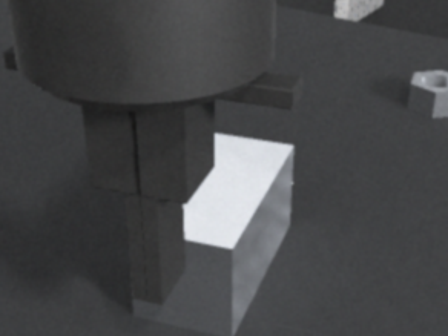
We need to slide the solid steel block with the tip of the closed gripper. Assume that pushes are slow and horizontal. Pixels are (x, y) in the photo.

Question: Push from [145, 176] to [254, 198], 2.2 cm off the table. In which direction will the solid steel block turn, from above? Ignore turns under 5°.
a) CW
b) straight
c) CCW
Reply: a
